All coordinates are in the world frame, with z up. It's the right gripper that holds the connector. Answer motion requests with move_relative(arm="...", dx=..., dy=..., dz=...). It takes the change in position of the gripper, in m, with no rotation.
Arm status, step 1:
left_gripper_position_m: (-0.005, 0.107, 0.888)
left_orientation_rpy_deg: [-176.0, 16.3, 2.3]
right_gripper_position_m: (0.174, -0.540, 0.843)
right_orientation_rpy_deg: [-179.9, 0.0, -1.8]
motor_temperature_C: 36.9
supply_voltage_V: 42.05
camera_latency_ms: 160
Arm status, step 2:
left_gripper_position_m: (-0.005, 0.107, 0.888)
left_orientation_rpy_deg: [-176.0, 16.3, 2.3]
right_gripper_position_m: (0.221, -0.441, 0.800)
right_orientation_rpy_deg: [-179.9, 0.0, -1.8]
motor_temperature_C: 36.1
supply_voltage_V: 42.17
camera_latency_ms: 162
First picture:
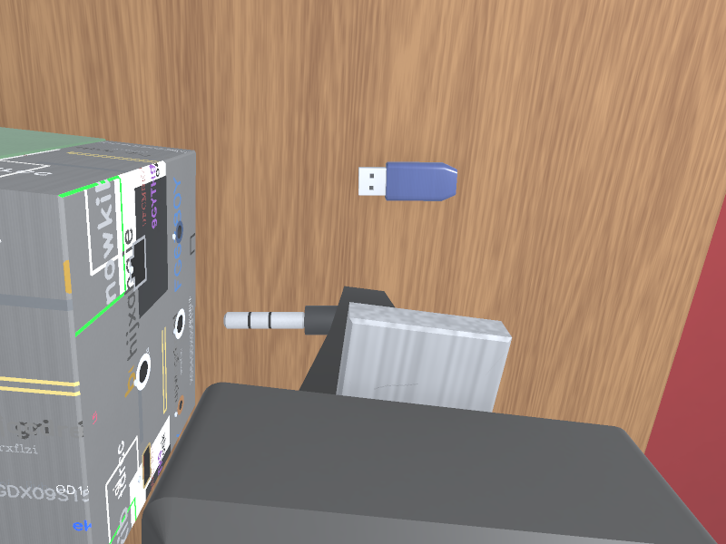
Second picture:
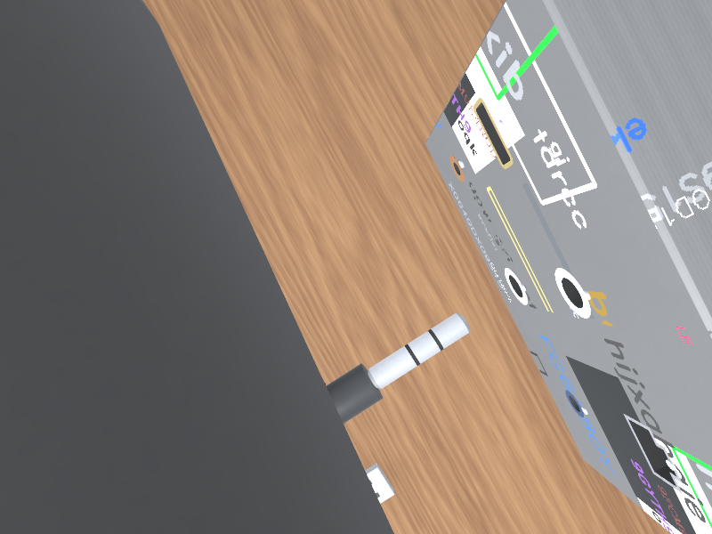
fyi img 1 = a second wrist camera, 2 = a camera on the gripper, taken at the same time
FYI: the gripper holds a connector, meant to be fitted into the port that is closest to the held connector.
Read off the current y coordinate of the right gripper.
-0.441 m
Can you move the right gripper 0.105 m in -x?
move_relative(arm="right", dx=-0.105, dy=0.000, dz=0.000)
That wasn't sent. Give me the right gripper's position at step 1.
(0.174, -0.540, 0.843)
